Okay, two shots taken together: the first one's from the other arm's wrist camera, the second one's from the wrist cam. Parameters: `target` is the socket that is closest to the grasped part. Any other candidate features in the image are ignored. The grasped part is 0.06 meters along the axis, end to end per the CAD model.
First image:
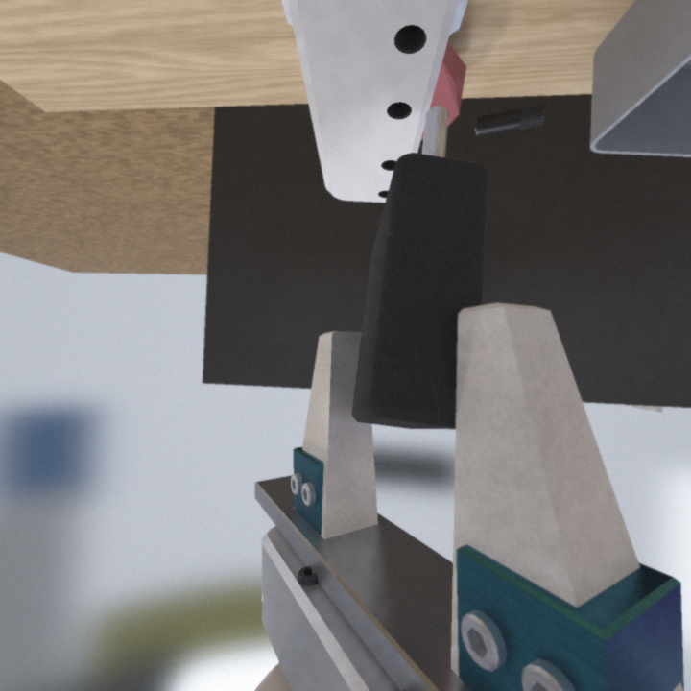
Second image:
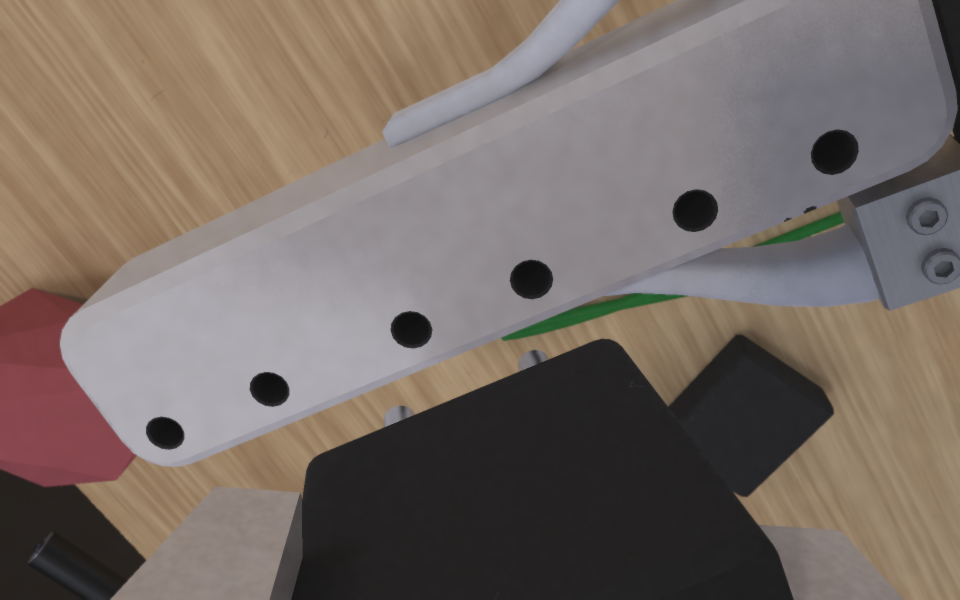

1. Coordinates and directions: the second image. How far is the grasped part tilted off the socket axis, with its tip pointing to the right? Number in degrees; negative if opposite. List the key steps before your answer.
Tip at (466, 391)
30 mm back along its center line: (496, 507)
If it were straight, that would be at (450, 543)
The difference has a component of 40.9 px to the right
At about 9.89 px/mm, that's 40.9 / 9.89 = 4.1 mm
Its back end leans asin(4.1 / 30) = 8° that way, so its tip points to the left
Answer: -8

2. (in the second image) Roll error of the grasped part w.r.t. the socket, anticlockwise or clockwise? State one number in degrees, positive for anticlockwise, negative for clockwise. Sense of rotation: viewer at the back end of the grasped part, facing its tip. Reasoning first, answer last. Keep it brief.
Across its tip, its midline runs from (385, 425) to (548, 358)
Matched to the socket, that would run from (388, 431) to (545, 352)
So it's rolled about 4° clockwise
Answer: -4

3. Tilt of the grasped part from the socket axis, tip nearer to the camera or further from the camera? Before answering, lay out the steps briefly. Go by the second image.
If it were straight, the grasped part would be seen about 31° from end-on
It's seen about 23° from end-on
Its back end leans 31 - 23 = 8° nearer to the camera, so its tip points further from the camera
Answer: further

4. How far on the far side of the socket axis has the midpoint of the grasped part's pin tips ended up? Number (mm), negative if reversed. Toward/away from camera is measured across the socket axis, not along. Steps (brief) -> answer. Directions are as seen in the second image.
The second image: tip at (466, 391), socket at (470, 305)
The first image: tip at (424, 151), socket at (404, 79)
Let g be the gap along the axis, d the offset away from the second image's camera, and s the offset to the right in the second image
s ≈ 0.8 mm
In the second image it looks 11.4 mm out along the axis: 0.43 g + 0.9 d - 0.01 s = 11.4
In the first image it looks 12.5 mm out along the axis: 0.78 g + 0.37 d - 0.51 s = 12.5
Solving: g = 13.6 mm, d = 6.2 mm
Answer: +6.2

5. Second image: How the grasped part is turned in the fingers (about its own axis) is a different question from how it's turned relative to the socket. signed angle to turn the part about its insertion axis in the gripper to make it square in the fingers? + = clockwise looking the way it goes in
+26°

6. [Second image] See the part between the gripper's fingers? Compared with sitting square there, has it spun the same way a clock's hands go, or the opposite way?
It has spun the opposite way to a clock's hands, by 26°.
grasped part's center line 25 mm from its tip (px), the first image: (414, 253)
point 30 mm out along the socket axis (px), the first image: (395, 218)
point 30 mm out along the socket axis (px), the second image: (457, 419)
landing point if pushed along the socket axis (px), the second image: (471, 343)
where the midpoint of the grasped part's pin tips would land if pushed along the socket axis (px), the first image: (427, 89)
